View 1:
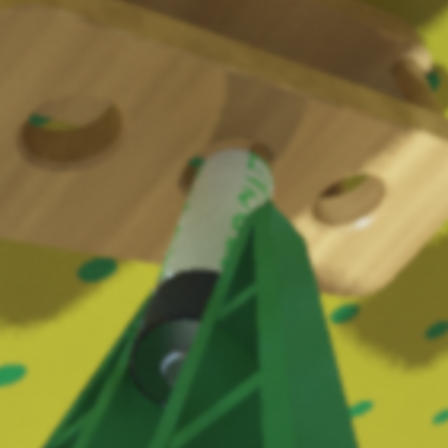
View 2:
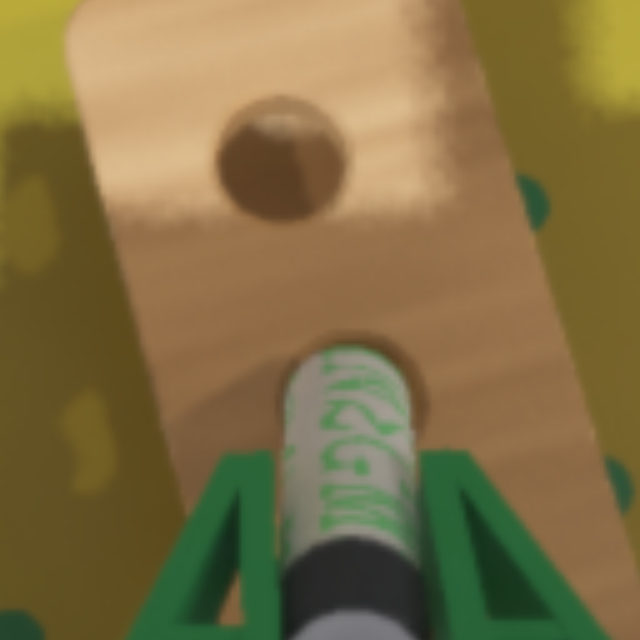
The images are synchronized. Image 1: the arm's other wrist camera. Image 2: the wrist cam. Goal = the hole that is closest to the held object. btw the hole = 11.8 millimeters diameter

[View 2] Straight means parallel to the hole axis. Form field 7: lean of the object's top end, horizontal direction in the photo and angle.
Left, 2°

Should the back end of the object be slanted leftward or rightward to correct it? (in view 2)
It should be slanted rightward.

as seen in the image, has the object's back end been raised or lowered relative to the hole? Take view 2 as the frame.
it's been lowered.
